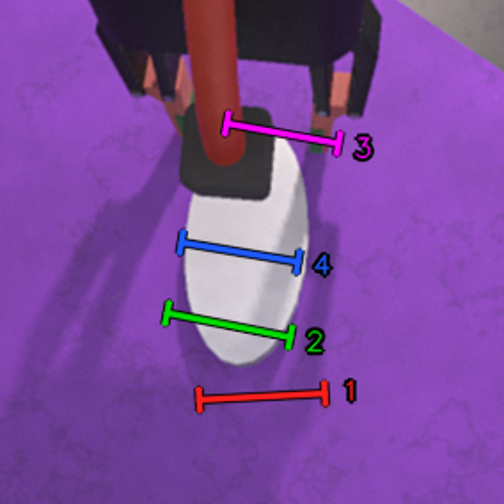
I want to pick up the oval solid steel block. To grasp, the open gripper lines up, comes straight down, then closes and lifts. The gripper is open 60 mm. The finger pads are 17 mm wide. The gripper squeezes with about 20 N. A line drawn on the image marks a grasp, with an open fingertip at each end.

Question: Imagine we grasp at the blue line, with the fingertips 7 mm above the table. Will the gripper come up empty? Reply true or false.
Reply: true
